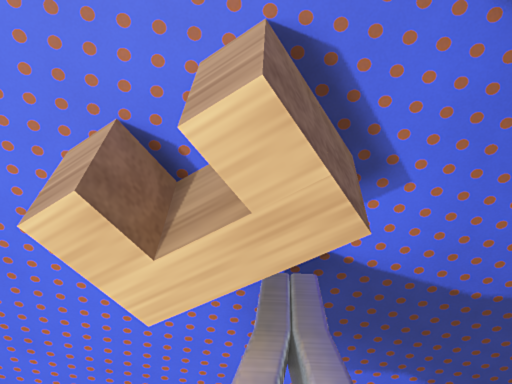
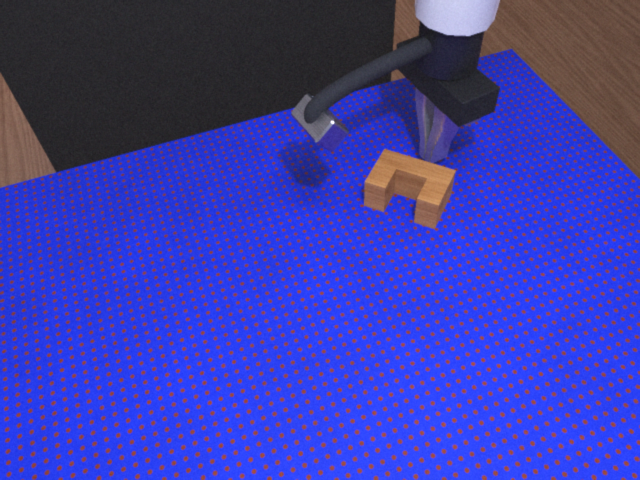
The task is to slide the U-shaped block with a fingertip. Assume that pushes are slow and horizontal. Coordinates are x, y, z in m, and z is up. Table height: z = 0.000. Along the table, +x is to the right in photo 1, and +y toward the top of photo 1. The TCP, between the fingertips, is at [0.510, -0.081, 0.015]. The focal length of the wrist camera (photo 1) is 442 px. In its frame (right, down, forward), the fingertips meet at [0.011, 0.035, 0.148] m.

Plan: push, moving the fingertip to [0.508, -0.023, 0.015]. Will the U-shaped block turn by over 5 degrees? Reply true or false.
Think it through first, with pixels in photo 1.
The push goes from [287, 295] to [290, 148].
In photo 1, it goes mostly up.
The center of mass is at [208, 195]. Projected to the push's height, it's at [209, 190].
The push's line passes right of the center of mass.
Pushing up, right of the center of mass, turns it counterclockwise.
Answer: true
